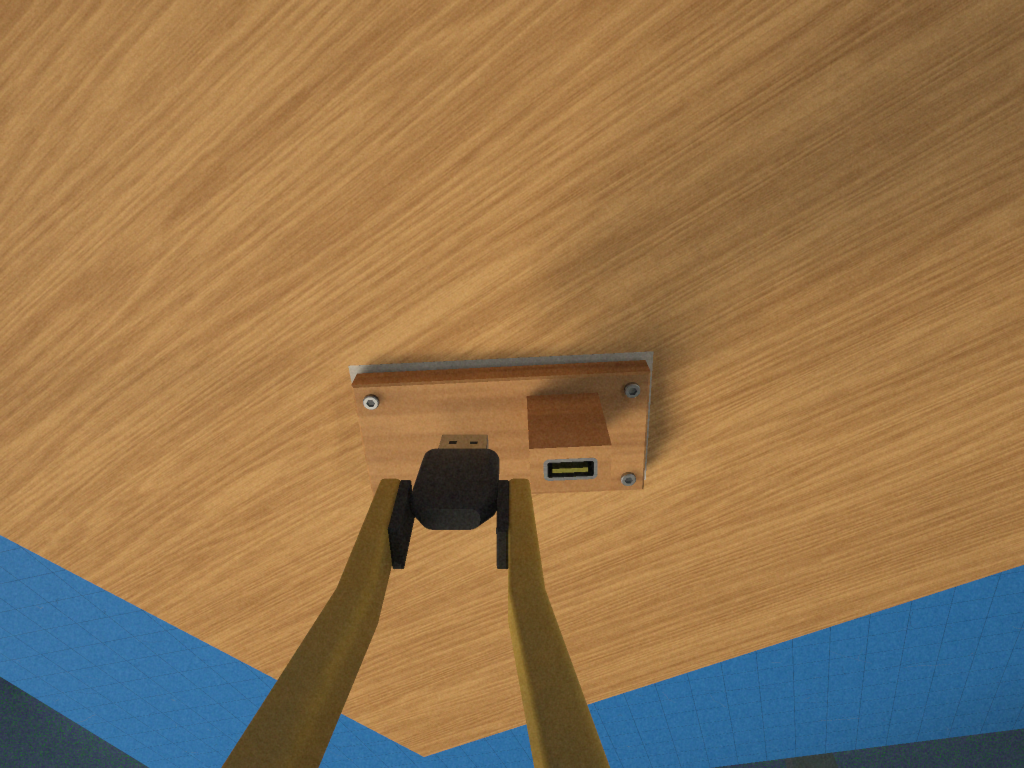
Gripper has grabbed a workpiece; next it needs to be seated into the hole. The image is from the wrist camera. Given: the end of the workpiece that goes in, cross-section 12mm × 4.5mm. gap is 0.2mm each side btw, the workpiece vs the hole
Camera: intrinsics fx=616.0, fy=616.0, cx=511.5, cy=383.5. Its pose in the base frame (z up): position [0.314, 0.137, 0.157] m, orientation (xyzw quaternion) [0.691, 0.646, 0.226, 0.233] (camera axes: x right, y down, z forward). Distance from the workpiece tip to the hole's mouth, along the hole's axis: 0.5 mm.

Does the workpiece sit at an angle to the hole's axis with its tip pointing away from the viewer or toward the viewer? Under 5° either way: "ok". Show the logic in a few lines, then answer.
Tip at x=465, y=442
30 mm back along its center line: x=454, y=497
If it were straight, that would be at x=456, y=517
The difference has a component of 18.8 px toward the viewer
At about 3.69 px/mm, that's 18.8 / 3.69 = 5.1 mm
Its tail end leans asin(5.1 / 30) = 10° that way, so its tip points away from the viewer
So: Away

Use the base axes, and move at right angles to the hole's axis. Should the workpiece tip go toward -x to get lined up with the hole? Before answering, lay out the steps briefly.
Move to the right ≈ 27.7 mm, along [0.04, 1.00, 0.01]
Move away from the viewer ≈ 9.6 mm, along [0.98, -0.04, 0.18]
x: 27.7 × 0.04 + 9.6 × 0.98 = 10.5 mm
So: No

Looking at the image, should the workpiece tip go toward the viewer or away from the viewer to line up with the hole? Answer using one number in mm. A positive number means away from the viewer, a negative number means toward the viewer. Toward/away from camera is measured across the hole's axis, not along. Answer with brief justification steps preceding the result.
Tip at x=465, y=442, hole at x=570, y=469
Gap along the axis ≈ 0.5 mm
Pushed straight in, it lands at x=465, y=440
Its miss has a component of 30.3 px toward the viewer
Scale that way ≈ 3.15 px/mm
Offset = 30.3 / 3.15 = 9.6 mm
So: 9.6

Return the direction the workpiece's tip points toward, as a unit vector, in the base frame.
[0.35, -0.01, -0.94]

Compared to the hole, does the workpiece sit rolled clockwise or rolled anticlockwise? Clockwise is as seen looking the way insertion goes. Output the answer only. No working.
Clockwise
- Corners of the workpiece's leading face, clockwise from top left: x=441, y=434, x=488, y=434, x=488, y=450, x=442, y=449
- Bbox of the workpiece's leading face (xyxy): [441, 434, 488, 450]
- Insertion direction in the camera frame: [0.00, -0.46, 0.89]
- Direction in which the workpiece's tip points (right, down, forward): [0.00, -0.30, 0.95]
